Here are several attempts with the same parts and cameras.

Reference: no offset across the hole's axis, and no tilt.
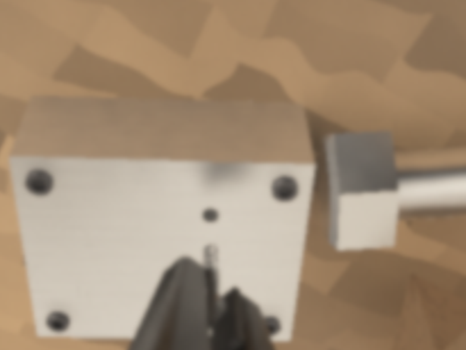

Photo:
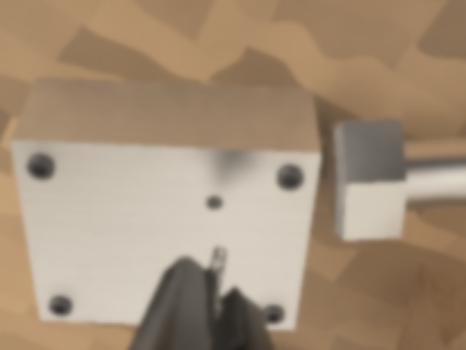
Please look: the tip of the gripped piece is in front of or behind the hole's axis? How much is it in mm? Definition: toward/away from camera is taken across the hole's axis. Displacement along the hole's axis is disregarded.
behind, 3.3 mm
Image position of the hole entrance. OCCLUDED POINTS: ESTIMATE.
x=214, y=203
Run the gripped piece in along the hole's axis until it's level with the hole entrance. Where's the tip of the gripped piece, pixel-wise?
x=221, y=215
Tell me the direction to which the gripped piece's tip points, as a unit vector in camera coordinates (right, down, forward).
[0.12, -0.65, 0.75]
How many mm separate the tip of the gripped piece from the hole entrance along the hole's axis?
11.4 mm

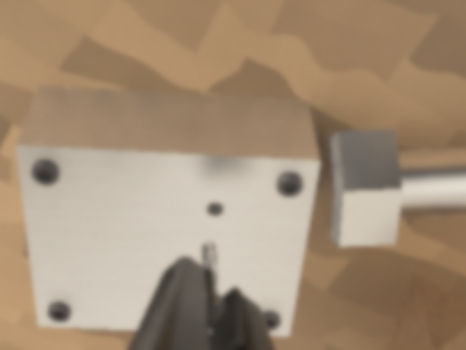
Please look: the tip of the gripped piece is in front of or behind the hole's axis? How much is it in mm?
in front, 0.3 mm
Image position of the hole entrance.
x=215, y=209
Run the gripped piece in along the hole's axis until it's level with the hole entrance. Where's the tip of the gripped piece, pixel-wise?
x=208, y=208
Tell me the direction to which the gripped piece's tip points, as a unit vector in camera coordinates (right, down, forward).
[-0.03, -0.69, 0.73]
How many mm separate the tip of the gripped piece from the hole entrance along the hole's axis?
13.2 mm

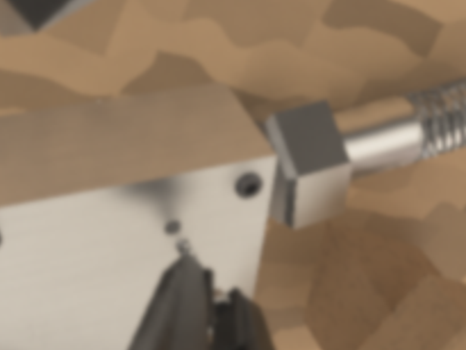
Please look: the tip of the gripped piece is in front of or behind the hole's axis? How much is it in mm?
behind, 3.6 mm
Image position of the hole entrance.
x=172, y=227
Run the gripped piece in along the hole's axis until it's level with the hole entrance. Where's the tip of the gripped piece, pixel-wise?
x=178, y=238
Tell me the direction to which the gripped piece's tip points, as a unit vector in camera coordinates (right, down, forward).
[-0.39, -0.67, 0.63]
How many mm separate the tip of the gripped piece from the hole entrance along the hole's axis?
1.4 mm

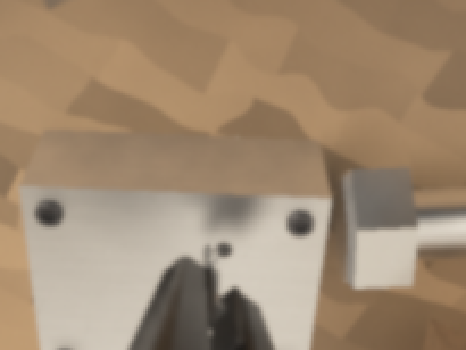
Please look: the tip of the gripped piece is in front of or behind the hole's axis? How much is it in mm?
in front, 2.6 mm
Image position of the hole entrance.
x=223, y=250
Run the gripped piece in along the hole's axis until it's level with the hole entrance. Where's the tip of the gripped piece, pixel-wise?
x=211, y=239
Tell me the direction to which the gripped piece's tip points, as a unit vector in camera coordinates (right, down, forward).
[-0.01, -0.66, 0.75]
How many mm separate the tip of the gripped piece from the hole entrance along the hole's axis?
3.6 mm

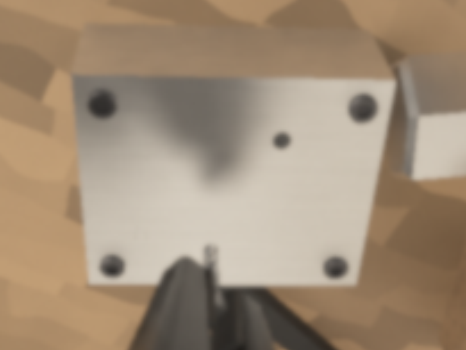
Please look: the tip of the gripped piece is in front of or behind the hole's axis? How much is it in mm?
behind, 14.9 mm
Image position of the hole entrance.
x=281, y=140
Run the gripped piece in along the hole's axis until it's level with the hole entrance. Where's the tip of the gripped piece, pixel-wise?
x=209, y=214
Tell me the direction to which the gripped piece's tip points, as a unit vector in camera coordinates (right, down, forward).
[-0.01, -0.66, 0.75]
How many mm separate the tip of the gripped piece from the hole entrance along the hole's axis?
12.4 mm

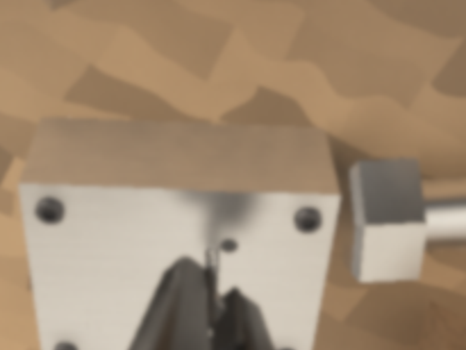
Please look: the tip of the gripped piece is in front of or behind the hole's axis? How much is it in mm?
behind, 0.1 mm
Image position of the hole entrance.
x=229, y=246
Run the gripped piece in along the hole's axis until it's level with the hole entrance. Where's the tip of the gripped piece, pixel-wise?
x=212, y=246
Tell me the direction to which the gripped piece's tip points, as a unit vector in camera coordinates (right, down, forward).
[0.00, -0.63, 0.77]
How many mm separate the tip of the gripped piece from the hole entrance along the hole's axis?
1.3 mm

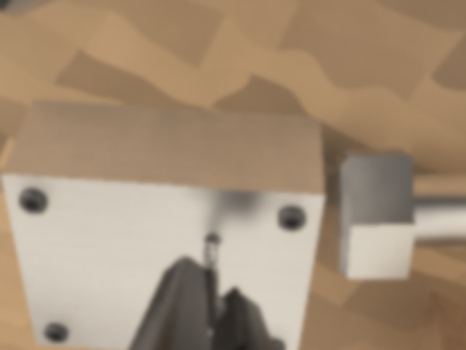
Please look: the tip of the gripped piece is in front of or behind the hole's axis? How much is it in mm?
behind, 1.1 mm
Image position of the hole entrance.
x=212, y=240
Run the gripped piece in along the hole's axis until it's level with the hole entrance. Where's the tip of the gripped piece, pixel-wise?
x=211, y=244
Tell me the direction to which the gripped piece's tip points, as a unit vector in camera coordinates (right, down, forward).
[-0.01, -0.66, 0.75]
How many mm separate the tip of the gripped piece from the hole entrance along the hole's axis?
1.5 mm
